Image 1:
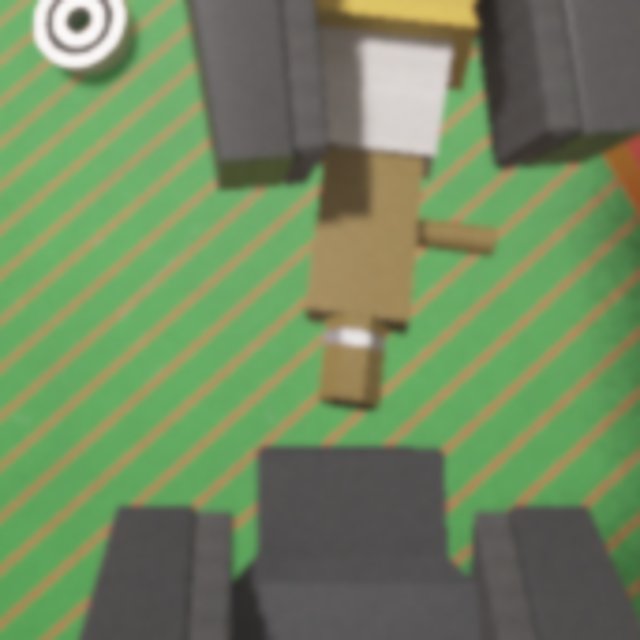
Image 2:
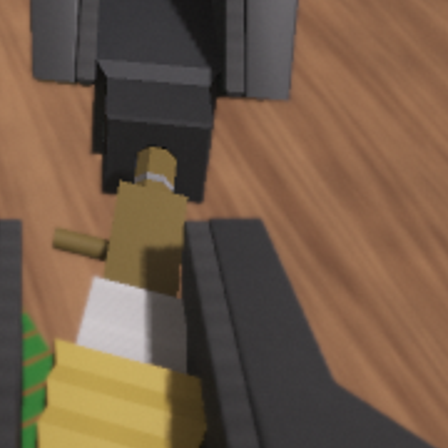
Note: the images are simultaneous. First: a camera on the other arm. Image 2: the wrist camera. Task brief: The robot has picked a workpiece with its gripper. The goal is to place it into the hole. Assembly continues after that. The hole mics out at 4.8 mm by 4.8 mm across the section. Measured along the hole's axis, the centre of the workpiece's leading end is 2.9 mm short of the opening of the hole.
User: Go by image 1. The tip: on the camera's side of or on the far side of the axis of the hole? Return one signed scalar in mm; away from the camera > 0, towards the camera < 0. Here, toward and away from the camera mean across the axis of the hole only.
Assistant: -3
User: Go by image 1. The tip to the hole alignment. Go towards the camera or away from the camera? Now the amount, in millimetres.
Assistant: 3 mm away
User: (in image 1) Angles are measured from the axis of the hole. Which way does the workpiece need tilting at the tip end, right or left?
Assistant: Right
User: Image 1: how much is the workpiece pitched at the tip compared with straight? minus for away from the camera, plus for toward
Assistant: +5.5°
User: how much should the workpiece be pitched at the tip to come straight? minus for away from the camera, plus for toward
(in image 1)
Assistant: -5.5°
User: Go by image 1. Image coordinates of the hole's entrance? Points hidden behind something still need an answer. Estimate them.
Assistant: (345, 449)
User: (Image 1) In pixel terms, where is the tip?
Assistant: (348, 404)
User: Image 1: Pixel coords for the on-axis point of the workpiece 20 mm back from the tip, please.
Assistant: (375, 137)
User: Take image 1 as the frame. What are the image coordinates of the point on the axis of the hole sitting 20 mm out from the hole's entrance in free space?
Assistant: (339, 174)
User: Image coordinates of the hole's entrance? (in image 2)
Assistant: (155, 162)
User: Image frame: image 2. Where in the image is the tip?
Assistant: (156, 160)
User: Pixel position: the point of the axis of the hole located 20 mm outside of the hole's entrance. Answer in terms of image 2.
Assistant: (160, 313)
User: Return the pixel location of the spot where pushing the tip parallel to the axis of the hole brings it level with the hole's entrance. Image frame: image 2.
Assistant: (156, 142)
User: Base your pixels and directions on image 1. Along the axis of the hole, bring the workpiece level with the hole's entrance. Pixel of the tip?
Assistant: (349, 448)
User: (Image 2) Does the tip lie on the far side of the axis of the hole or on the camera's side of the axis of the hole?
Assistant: camera's side
